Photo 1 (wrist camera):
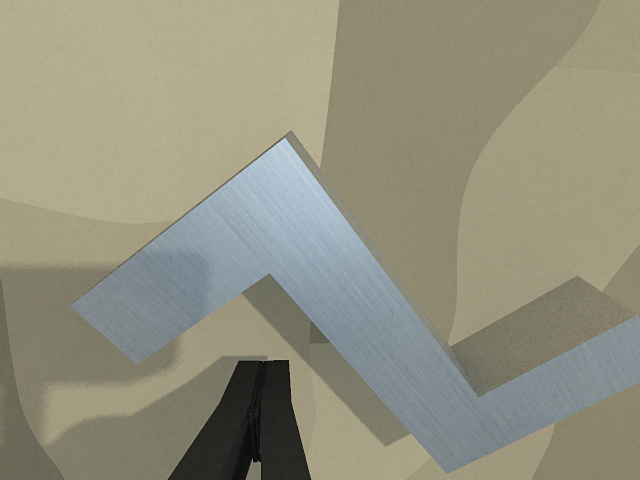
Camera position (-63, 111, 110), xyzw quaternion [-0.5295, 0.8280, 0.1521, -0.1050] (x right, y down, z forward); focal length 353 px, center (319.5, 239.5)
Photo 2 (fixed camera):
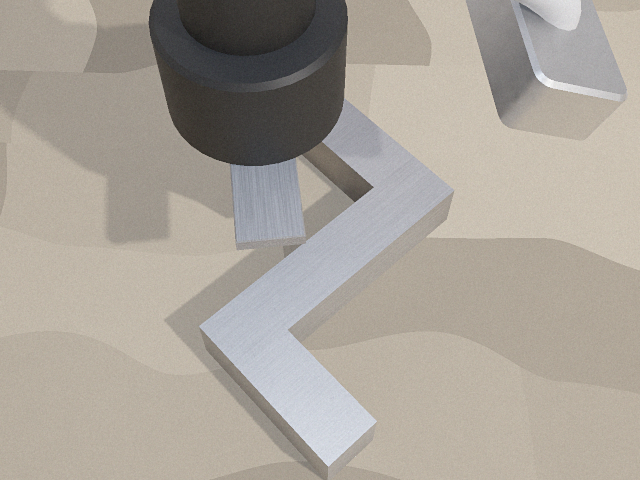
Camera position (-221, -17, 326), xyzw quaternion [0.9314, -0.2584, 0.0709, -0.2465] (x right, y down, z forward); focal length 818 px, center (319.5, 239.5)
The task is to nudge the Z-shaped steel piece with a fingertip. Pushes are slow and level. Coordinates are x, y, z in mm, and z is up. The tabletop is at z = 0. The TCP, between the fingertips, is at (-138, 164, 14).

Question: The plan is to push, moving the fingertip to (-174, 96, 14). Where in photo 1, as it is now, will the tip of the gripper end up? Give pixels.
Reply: (485, 390)

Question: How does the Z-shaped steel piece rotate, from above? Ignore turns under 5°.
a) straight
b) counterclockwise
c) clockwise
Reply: b

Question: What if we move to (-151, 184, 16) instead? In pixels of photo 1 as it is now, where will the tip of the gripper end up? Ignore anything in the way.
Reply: (234, 431)
